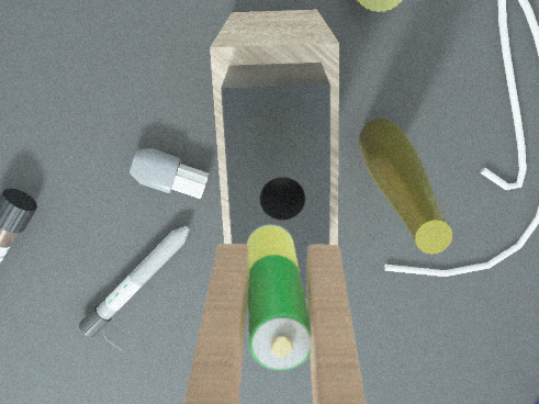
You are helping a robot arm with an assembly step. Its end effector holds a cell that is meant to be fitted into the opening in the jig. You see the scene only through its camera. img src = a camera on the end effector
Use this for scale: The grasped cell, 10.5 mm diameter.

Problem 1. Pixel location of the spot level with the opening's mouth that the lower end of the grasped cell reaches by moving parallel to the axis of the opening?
(270, 195)

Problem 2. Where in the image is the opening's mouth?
(282, 198)

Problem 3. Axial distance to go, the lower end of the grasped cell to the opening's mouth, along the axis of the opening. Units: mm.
32 mm

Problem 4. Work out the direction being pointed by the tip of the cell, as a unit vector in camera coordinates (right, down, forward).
[-0.05, -0.36, 0.93]

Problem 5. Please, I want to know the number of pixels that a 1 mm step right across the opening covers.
3.7

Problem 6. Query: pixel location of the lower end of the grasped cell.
(270, 244)

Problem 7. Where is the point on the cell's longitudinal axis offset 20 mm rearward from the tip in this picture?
(274, 282)

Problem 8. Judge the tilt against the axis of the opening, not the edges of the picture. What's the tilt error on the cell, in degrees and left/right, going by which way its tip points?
3° left

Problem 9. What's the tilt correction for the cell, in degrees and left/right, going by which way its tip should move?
3° right

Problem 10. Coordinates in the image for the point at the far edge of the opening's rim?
(282, 220)

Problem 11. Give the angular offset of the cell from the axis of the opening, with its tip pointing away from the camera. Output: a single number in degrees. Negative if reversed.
3

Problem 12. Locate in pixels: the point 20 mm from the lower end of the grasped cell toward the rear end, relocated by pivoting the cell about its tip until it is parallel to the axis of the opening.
(269, 287)

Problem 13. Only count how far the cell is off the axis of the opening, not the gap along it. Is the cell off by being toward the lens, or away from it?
Toward the lens, 1 mm.

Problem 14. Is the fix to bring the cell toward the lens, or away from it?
Away from the lens, 1 mm.
